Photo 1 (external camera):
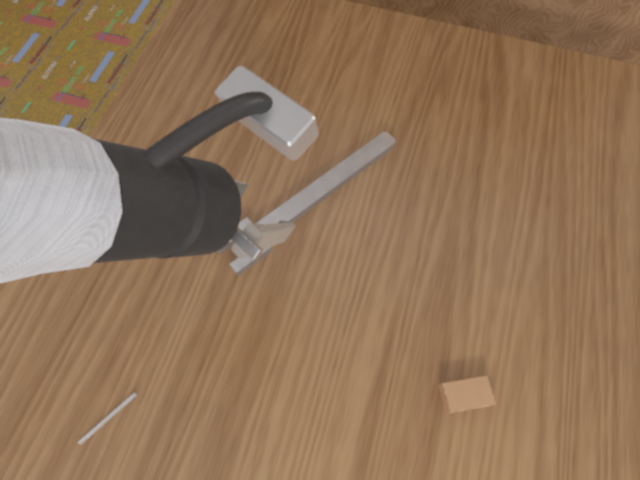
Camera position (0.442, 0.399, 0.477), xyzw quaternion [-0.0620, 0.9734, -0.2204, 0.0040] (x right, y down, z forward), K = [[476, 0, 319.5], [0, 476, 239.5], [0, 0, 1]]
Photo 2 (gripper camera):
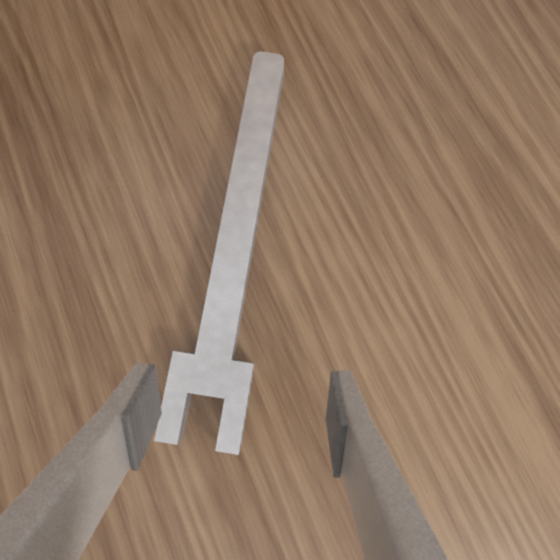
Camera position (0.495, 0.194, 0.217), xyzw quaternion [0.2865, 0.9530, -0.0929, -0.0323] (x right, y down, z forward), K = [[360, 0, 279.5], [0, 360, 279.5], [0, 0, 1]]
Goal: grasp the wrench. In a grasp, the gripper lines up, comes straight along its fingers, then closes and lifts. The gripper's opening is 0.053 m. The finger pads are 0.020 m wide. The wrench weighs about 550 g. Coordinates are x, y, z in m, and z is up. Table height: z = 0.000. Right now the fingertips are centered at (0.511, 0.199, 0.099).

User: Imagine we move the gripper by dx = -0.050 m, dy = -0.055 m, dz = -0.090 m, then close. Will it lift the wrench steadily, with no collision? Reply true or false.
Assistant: false
